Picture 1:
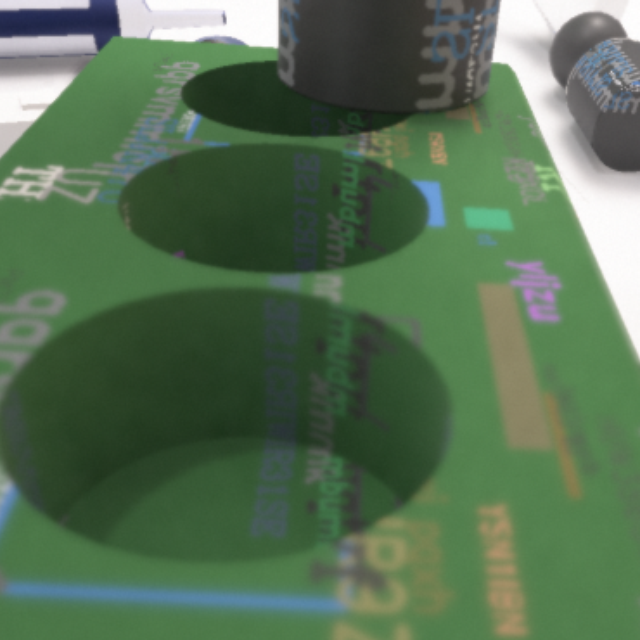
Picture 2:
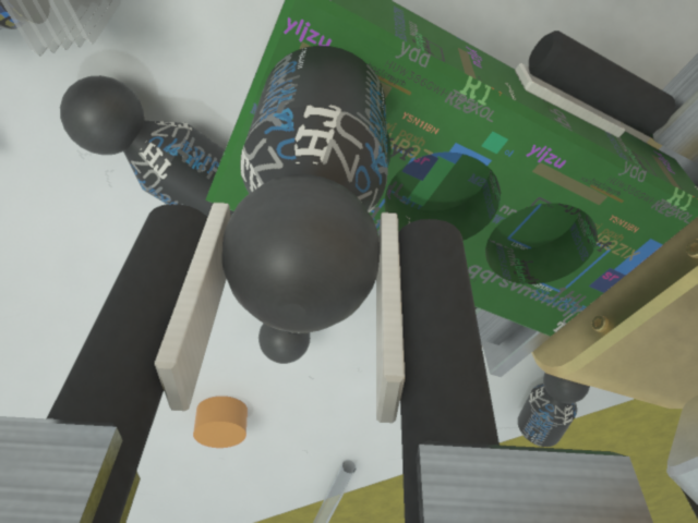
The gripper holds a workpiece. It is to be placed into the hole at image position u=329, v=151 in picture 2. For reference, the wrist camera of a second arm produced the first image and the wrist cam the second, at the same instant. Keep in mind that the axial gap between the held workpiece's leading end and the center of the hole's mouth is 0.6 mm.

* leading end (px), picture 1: [382, 80]
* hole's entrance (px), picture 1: [300, 94]
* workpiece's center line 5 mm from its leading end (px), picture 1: [386, 37]
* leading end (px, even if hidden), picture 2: [324, 105]
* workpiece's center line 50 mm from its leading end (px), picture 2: [299, 271]
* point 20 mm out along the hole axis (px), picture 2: [323, 205]
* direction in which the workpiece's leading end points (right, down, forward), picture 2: [0.04, -0.68, 0.73]
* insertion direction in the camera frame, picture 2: [0.04, -0.68, 0.73]
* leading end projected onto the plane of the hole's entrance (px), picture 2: [324, 104]
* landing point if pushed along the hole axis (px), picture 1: [382, 85]
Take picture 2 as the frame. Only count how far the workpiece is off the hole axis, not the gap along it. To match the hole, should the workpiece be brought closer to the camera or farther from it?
Farther
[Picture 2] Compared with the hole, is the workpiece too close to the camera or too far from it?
Too close
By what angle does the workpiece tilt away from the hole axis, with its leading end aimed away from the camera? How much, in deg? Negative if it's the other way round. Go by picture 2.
0
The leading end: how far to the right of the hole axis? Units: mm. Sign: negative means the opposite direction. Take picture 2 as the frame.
-2.5
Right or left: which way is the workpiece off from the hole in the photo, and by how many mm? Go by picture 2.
Left, 2.5 mm
